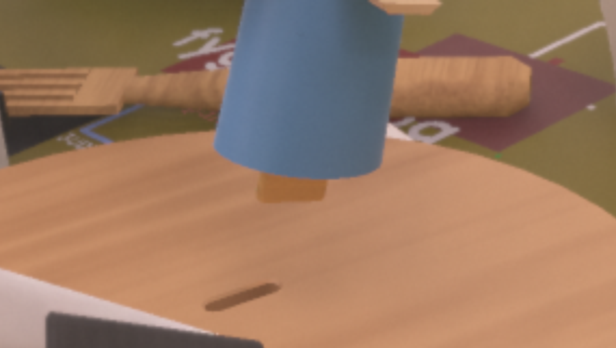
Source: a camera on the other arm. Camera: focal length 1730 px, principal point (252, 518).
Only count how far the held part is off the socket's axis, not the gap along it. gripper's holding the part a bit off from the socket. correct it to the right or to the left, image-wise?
to the left

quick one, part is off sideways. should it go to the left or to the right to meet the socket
to the left

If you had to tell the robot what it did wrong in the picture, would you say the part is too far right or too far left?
I'd say it's too far right.

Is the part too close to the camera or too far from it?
Too close

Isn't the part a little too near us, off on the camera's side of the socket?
Yes

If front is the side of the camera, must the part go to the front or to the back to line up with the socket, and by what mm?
To the back, 3 mm.

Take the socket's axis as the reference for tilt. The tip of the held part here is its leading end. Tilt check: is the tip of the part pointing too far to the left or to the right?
left

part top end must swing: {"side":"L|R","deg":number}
{"side":"L","deg":15}

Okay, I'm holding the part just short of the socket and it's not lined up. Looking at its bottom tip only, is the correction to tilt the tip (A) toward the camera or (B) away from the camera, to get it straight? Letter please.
B

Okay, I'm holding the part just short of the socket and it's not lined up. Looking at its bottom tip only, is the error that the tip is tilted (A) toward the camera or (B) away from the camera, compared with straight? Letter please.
A
